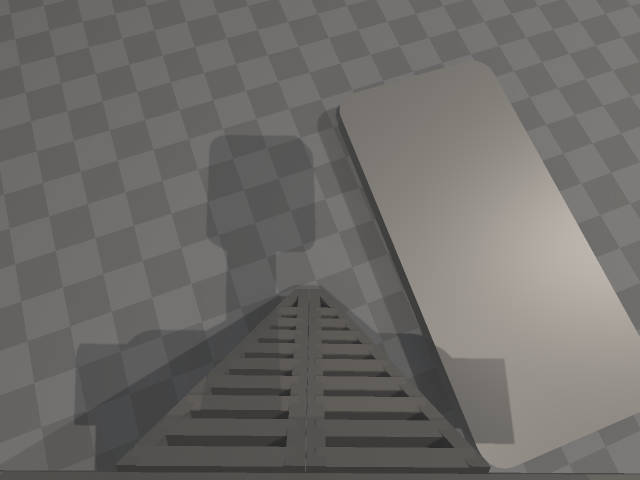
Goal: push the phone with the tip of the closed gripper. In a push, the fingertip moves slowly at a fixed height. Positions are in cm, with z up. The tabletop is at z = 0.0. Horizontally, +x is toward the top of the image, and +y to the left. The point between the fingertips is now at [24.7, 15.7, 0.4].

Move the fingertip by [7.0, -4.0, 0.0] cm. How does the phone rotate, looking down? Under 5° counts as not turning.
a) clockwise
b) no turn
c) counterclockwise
a
